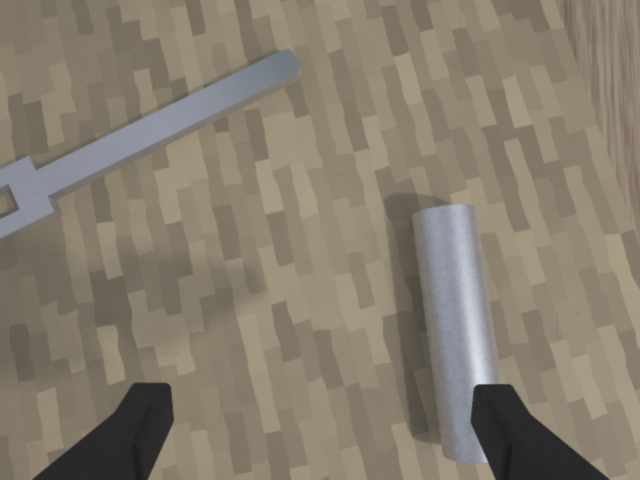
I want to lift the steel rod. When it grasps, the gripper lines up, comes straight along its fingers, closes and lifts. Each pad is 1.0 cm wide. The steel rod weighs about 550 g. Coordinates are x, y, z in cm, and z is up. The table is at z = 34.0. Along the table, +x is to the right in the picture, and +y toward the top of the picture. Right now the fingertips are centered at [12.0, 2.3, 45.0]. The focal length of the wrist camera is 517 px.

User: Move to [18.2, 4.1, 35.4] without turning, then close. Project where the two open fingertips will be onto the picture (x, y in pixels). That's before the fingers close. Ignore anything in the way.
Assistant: [373, 327] and [547, 327]

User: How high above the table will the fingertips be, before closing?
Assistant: 1.4 cm

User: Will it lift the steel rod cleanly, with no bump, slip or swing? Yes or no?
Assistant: Yes

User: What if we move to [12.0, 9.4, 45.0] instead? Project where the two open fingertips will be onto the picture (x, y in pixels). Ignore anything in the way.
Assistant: [183, 141] and [460, 142]

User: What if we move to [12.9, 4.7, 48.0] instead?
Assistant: [184, 308] and [554, 309]

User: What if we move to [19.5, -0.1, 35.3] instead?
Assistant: [404, 423] and [582, 424]
